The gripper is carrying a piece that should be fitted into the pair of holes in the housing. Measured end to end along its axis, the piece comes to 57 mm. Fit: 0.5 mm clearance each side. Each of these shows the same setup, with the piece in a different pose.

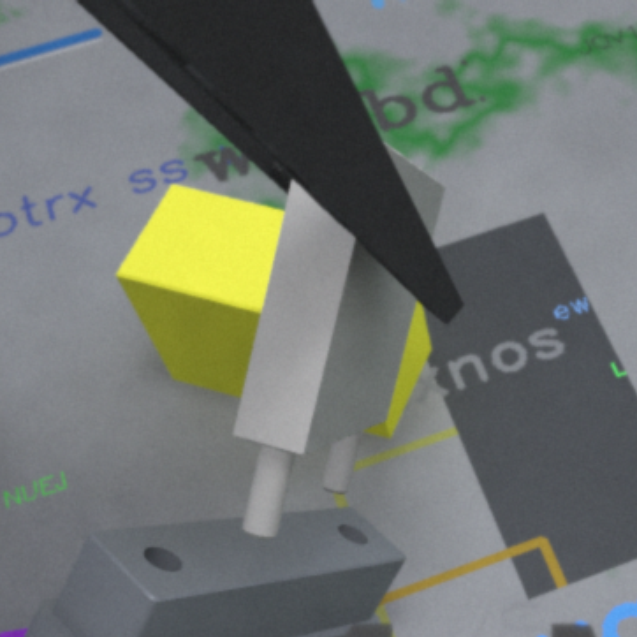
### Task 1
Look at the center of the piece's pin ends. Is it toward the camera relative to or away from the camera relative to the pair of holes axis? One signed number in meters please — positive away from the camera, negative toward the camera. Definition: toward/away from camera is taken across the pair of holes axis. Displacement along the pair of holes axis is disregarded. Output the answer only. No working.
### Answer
-0.0014
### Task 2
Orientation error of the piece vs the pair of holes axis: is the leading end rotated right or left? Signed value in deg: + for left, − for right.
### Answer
-14
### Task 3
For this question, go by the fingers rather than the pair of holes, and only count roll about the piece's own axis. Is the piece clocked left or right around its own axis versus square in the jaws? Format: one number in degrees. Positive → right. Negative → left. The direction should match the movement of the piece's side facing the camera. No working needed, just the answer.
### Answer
25
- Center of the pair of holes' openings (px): [267, 545]
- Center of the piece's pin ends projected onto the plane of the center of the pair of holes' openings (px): [276, 554]

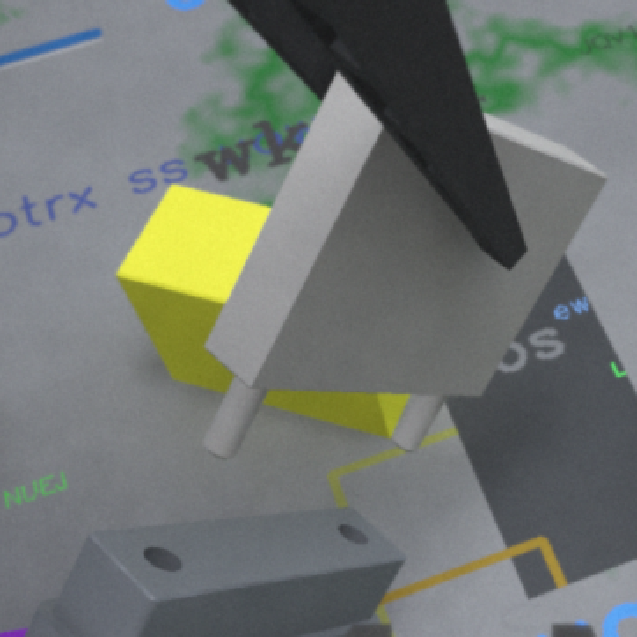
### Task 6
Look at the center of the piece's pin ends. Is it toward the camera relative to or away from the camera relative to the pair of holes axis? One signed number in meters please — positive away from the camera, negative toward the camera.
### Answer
0.0000
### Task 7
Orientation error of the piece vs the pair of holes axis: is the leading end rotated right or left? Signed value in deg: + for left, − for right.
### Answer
0
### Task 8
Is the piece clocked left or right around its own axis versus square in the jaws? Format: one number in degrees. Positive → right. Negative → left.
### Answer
0
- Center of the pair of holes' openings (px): [267, 545]
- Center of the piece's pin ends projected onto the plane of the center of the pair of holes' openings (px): [267, 545]

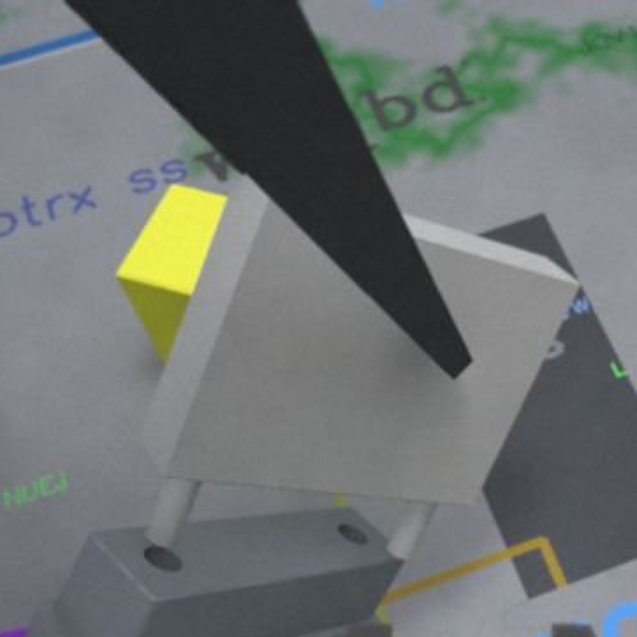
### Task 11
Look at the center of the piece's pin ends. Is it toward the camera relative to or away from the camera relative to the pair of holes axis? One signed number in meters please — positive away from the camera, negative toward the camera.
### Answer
-0.0014
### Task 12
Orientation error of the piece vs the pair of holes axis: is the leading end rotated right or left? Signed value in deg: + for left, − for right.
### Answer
-5
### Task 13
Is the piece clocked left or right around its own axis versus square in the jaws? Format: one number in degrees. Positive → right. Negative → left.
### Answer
-15
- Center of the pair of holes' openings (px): [267, 545]
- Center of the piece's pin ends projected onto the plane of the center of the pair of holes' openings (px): [283, 558]

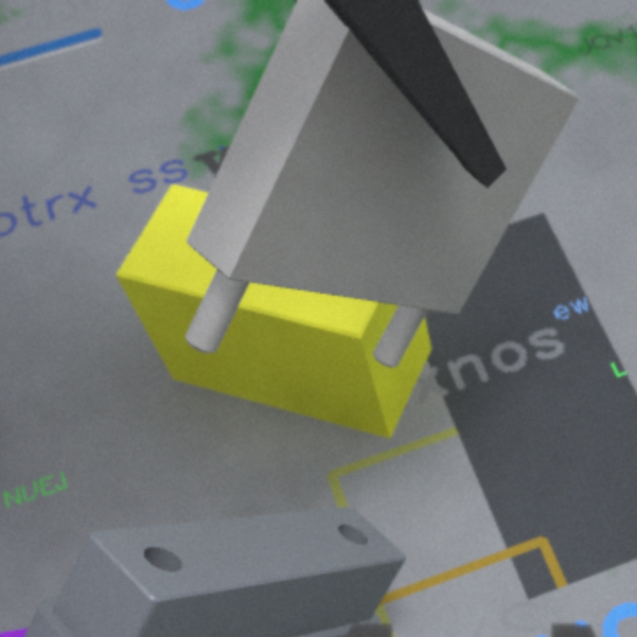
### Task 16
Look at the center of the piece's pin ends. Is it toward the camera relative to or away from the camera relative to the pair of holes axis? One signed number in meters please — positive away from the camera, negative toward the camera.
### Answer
0.0140
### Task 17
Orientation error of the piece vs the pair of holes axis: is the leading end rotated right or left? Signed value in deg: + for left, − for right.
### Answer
0
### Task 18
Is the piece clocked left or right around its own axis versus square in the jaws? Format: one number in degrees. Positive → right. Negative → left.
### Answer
13
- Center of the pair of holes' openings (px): [267, 545]
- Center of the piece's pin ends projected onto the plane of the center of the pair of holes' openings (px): [232, 486]
